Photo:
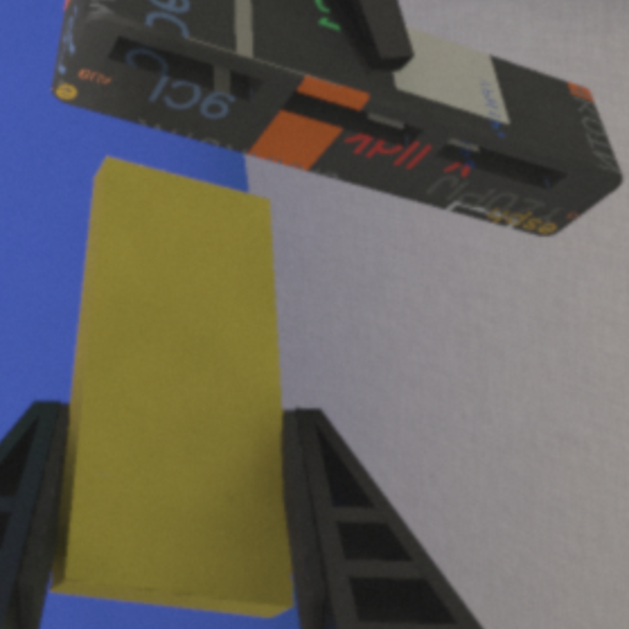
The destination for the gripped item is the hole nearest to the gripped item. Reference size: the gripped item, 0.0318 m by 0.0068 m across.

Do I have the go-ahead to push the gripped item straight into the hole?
Yes. It's lined up and straight, so guide it straight in.

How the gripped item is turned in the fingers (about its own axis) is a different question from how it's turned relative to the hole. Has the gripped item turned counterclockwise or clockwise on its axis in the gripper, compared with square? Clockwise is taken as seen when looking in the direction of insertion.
Clockwise

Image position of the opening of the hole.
(186, 69)

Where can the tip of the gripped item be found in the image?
(183, 187)

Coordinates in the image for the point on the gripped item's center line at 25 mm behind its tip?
(180, 312)

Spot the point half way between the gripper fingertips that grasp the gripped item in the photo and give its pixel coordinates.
(177, 433)

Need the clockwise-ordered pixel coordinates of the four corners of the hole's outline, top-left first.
(118, 35), (265, 80), (250, 101), (106, 58)

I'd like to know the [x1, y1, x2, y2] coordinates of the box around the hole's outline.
[106, 35, 265, 101]

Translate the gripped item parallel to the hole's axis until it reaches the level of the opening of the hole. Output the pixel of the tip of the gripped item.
(186, 69)

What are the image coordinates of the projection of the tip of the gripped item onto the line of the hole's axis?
(183, 187)
